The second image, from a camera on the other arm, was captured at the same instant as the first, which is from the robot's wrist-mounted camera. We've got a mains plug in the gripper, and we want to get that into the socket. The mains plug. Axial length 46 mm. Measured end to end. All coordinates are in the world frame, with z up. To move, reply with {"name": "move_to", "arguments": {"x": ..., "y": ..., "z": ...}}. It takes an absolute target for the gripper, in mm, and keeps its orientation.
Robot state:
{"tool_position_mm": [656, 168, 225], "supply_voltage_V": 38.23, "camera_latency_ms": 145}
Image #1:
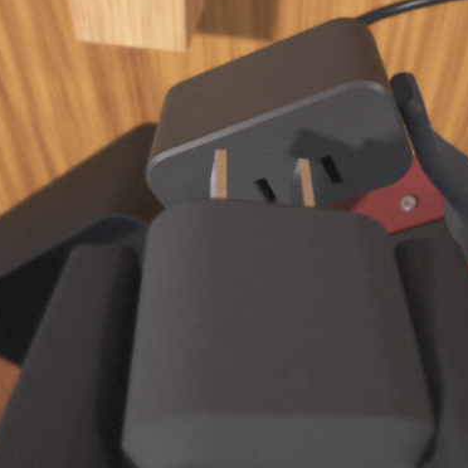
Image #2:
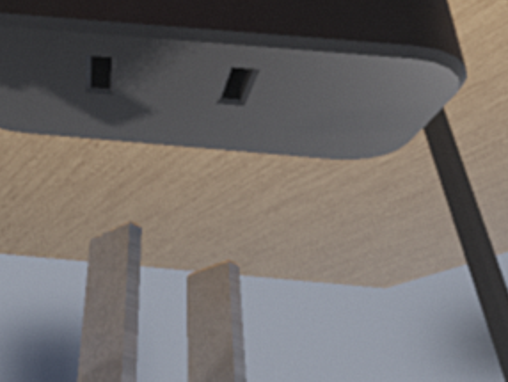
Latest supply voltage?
38.23 V
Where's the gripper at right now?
[656, 168, 225]
